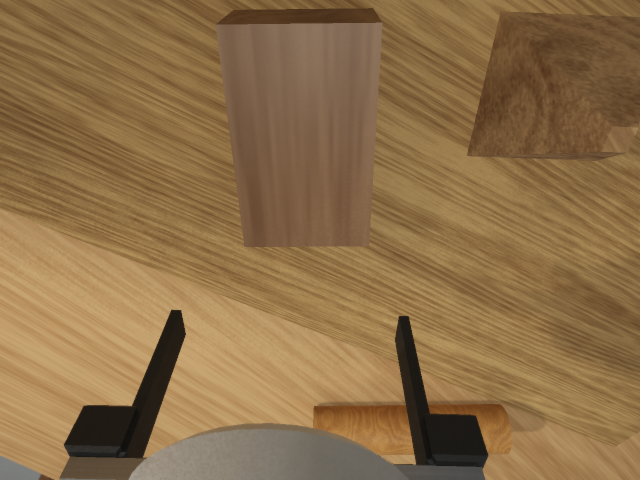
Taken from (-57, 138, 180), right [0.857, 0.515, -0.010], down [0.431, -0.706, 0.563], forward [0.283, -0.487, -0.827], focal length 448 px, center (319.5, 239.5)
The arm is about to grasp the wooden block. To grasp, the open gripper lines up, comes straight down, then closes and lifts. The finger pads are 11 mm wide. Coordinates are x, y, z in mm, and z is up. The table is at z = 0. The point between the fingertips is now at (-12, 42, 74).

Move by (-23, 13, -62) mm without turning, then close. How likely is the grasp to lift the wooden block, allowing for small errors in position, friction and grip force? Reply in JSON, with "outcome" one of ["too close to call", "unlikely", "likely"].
{"outcome": "unlikely"}

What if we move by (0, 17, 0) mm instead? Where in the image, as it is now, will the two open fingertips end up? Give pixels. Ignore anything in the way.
(203, 287) and (428, 293)

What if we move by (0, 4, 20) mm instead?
(171, 361) and (414, 368)

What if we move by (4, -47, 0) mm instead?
(147, 400) and (330, 404)

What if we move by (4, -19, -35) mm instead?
(198, 292) and (366, 297)

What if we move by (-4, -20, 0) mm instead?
(153, 352) and (353, 357)

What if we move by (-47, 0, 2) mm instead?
(32, 264) and (269, 271)

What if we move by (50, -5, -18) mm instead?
(309, 344) and (484, 348)
